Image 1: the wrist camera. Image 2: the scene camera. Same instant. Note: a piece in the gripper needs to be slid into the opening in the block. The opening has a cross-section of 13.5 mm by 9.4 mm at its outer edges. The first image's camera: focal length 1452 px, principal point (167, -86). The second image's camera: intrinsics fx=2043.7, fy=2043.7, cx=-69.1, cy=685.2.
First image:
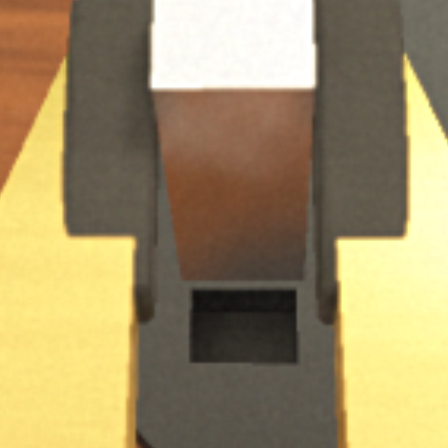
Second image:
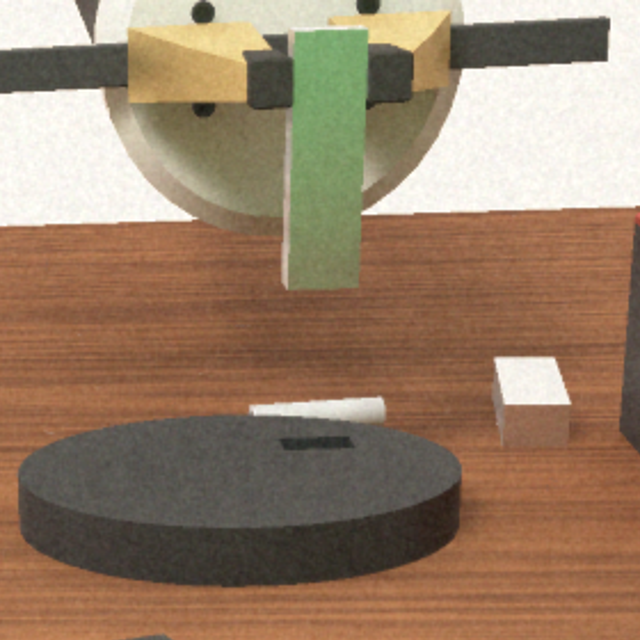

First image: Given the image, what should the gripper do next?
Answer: It's lined up and straight, so slide it straight in.

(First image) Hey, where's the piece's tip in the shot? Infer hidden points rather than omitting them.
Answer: (242, 240)

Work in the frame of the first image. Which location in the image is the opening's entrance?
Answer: (243, 325)

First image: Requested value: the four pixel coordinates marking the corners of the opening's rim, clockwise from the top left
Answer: (190, 288), (296, 289), (298, 364), (189, 363)

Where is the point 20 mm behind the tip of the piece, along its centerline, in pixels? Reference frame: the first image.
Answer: (238, 165)

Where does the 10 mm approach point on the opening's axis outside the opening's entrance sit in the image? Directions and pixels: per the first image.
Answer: (242, 299)

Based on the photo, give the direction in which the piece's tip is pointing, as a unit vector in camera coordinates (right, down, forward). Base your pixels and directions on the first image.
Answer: [0.06, 0.55, 0.83]

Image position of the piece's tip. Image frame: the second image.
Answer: (319, 284)

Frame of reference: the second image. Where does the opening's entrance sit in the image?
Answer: (316, 443)

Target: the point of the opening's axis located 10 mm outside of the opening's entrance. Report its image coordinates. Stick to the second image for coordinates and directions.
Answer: (318, 391)

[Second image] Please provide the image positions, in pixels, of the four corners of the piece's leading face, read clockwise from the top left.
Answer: (281, 281), (351, 279), (358, 288), (287, 289)

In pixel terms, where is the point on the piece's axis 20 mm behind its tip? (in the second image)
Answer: (323, 175)

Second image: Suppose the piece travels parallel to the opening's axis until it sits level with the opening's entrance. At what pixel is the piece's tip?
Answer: (316, 442)

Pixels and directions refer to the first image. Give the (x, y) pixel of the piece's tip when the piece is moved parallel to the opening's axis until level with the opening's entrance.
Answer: (243, 327)
